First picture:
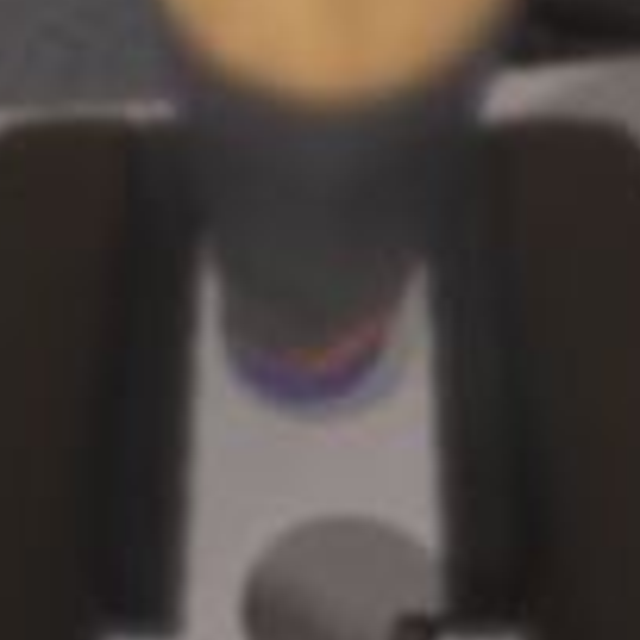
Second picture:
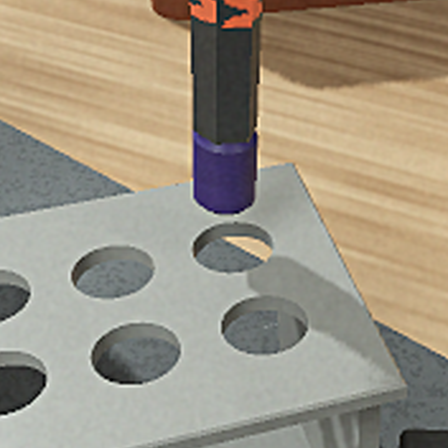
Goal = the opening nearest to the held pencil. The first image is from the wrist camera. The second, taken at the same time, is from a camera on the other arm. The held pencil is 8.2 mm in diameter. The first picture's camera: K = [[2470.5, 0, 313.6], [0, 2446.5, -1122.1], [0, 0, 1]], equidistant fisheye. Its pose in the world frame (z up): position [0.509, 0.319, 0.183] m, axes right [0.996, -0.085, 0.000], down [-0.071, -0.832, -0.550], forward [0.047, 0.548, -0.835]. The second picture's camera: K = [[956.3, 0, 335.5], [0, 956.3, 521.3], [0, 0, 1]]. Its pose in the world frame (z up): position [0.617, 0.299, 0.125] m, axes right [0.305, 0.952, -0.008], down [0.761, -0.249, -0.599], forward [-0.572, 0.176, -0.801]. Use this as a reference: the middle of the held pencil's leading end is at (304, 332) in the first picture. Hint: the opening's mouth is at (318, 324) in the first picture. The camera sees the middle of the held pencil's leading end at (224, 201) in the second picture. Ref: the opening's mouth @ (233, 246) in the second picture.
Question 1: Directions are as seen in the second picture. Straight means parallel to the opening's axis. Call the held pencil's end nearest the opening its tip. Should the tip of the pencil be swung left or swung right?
It should be swung right.

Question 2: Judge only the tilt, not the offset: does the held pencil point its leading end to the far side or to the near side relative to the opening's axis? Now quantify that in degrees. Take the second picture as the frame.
0.0 degrees

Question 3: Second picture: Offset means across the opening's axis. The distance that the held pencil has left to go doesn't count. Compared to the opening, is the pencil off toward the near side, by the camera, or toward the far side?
Toward the far side, 0.7 mm.
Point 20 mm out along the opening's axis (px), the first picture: (319, 328)
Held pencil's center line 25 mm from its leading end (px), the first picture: (308, 277)
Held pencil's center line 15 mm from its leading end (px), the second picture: (225, 92)
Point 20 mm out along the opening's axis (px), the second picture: (217, 109)
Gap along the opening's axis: 6.8 mm
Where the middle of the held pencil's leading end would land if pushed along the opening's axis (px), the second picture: (229, 244)
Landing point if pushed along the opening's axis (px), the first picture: (305, 331)

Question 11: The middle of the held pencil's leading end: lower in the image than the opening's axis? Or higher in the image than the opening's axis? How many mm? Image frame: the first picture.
0.4 mm lower
